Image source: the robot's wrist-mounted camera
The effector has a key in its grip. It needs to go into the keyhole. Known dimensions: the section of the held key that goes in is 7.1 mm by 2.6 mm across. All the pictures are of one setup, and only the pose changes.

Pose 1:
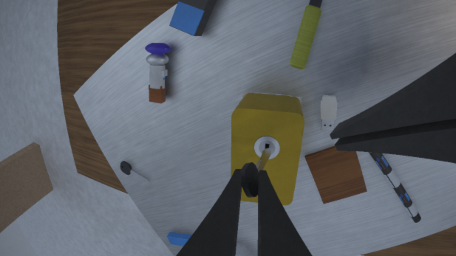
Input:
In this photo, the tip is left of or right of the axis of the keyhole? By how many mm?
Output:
right, 1.7 mm
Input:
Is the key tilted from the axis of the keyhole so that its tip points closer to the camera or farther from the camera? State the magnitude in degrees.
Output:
closer, 3 degrees
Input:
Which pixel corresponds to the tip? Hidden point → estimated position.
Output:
(269, 148)

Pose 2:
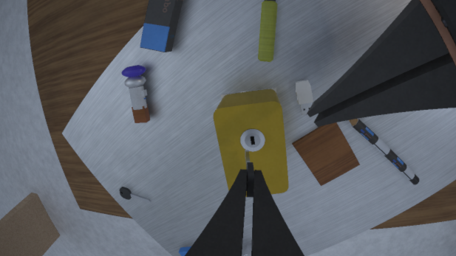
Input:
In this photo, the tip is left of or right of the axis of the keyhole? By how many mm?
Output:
left, 4.3 mm
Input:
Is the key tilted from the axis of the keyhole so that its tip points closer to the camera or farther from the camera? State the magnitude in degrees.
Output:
farther, 1 degree
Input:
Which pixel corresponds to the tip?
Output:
(246, 150)

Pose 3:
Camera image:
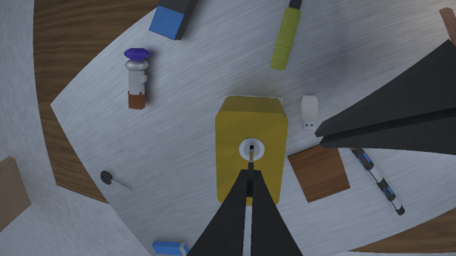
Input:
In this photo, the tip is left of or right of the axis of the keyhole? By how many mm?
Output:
0.0 mm
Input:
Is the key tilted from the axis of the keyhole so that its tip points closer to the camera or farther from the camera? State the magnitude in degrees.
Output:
0 degrees
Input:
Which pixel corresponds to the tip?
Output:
(251, 150)

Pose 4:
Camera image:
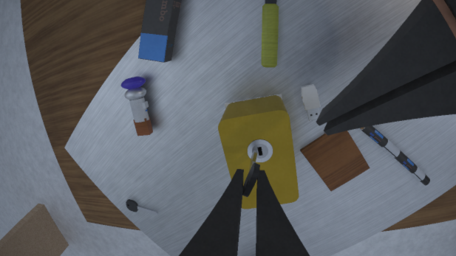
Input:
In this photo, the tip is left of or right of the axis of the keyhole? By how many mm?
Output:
left, 4.2 mm
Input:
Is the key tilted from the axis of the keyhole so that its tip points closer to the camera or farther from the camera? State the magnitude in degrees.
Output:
farther, 2 degrees
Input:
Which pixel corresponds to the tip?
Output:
(254, 151)

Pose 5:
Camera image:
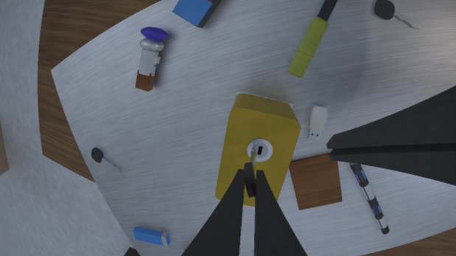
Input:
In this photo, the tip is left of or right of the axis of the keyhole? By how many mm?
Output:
left, 4.6 mm
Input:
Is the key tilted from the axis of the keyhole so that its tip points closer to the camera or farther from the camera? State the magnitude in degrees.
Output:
0 degrees
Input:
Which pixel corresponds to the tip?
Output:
(254, 150)

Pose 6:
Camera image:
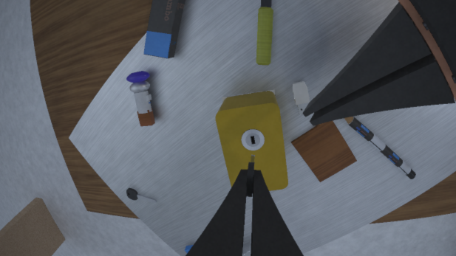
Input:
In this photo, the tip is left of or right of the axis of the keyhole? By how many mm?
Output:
right, 0.7 mm
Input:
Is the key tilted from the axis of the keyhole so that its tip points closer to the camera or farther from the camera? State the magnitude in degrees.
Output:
farther, 7 degrees
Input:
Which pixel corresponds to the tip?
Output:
(253, 156)

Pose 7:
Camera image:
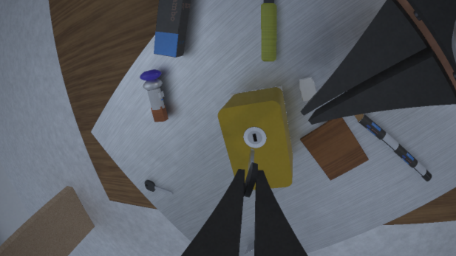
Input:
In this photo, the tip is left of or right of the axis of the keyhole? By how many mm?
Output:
right, 1.0 mm
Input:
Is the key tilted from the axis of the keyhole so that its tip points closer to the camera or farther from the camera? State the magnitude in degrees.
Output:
farther, 4 degrees
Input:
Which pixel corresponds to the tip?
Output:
(251, 150)

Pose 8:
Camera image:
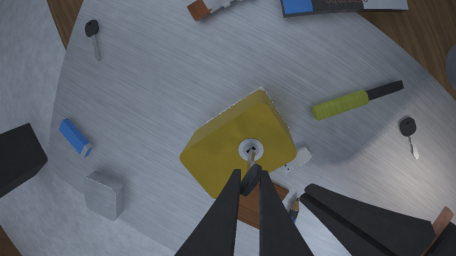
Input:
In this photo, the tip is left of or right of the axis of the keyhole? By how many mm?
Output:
right, 0.7 mm
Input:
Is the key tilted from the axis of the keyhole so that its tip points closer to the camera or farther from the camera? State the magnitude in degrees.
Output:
0 degrees
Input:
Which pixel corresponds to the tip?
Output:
(251, 150)
